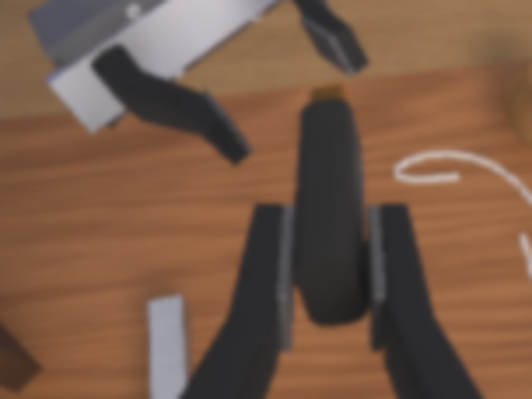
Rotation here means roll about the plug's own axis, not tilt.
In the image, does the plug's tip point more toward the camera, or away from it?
Away

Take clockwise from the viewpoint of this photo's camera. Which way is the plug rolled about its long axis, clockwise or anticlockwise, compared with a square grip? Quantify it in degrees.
Anticlockwise, 12 degrees
